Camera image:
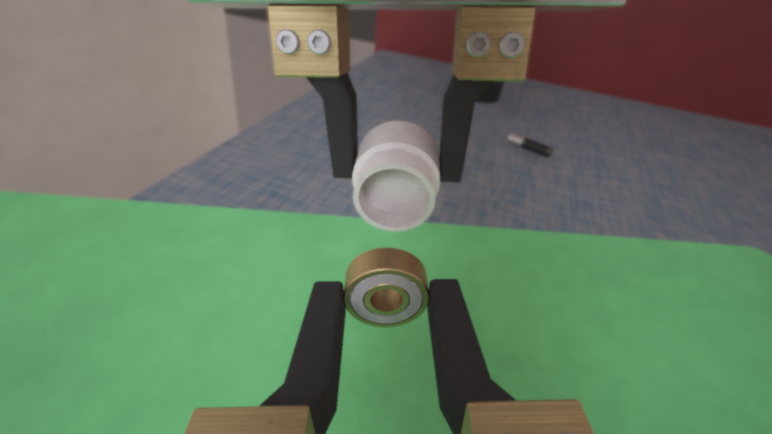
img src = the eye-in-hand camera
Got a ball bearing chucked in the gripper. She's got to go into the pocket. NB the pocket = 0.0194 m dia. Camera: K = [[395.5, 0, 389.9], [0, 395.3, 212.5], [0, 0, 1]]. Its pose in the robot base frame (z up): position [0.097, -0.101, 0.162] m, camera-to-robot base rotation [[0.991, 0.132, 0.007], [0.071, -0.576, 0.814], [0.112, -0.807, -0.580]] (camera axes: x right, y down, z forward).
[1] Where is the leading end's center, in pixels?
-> (386, 278)

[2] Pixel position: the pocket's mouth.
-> (393, 199)

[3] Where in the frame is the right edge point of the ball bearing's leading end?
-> (426, 280)

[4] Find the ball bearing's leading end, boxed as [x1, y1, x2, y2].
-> [345, 247, 426, 305]

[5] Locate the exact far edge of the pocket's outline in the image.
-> (390, 226)

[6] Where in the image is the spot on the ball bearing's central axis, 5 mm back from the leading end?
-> (386, 294)

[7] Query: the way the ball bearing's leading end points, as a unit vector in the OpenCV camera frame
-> [-0.02, -0.58, 0.81]

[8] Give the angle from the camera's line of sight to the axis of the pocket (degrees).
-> 35°

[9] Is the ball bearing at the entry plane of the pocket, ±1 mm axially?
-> No

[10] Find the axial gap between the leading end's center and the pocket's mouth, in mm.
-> 24.6 mm

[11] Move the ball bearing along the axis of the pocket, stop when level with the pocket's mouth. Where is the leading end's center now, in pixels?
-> (393, 213)

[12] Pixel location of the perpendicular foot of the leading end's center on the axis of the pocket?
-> (386, 263)

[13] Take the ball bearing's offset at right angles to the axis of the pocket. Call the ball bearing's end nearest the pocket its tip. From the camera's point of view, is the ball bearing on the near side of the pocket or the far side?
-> The far side.

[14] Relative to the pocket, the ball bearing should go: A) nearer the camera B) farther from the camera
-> A

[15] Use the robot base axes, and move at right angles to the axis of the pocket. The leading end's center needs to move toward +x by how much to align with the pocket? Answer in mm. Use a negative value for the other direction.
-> -0.5

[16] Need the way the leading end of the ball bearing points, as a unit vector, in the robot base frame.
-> [-0.09, 1.00, 0.00]

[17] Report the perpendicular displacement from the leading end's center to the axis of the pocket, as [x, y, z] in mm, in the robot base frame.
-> [-0.5, -0.2, 4.9]
